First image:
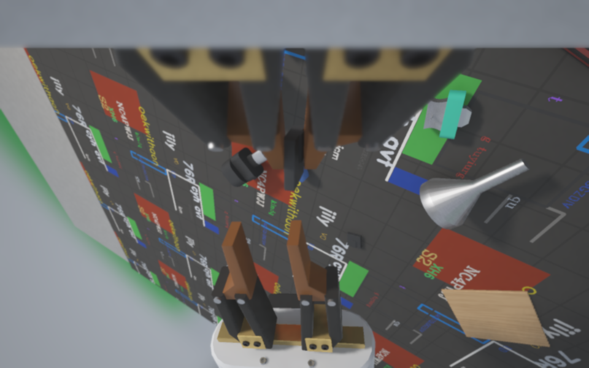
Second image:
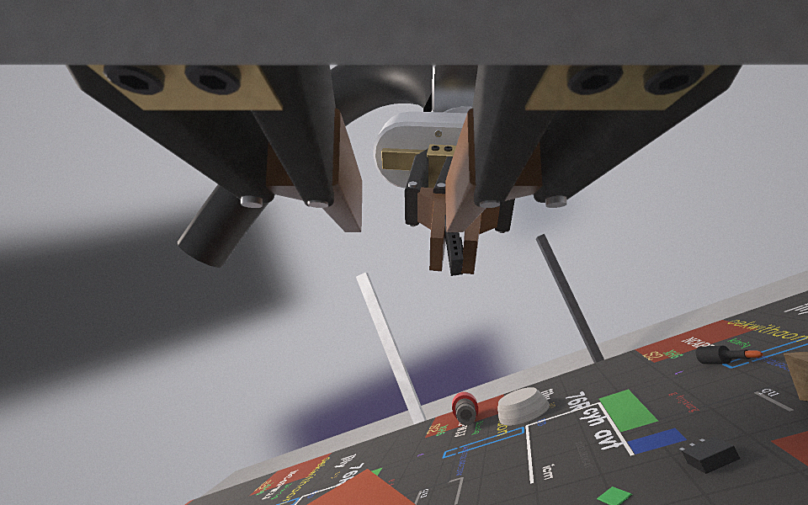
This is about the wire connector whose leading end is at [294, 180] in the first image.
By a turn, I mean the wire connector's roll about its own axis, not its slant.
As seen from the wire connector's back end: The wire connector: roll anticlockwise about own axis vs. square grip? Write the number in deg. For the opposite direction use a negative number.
-13
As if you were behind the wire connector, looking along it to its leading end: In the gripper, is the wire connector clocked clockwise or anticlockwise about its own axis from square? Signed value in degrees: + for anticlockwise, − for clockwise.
-13
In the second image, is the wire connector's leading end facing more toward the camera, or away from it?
toward
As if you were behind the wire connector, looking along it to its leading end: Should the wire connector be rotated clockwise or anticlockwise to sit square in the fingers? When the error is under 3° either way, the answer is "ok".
anticlockwise
